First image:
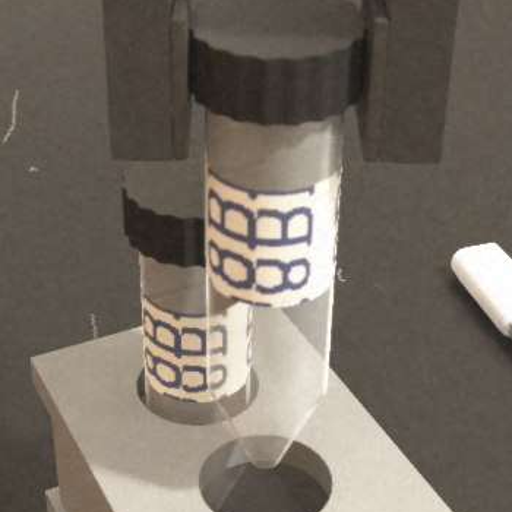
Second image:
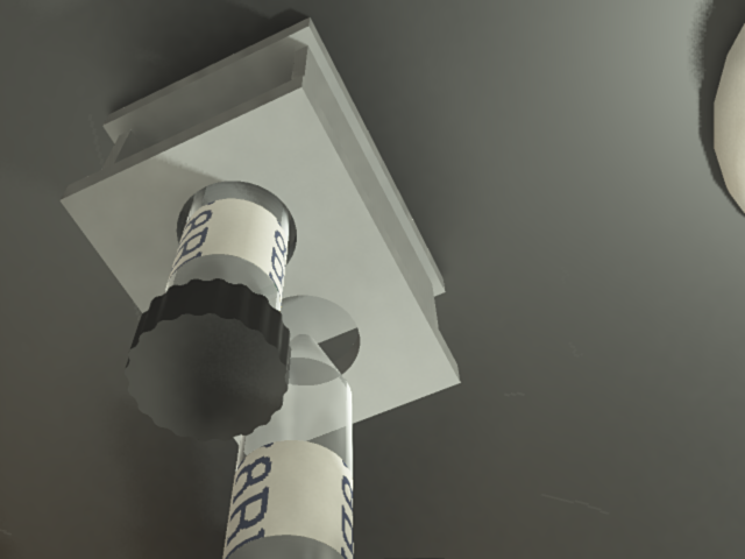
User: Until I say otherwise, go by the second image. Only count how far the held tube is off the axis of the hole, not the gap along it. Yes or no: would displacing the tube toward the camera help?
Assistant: No
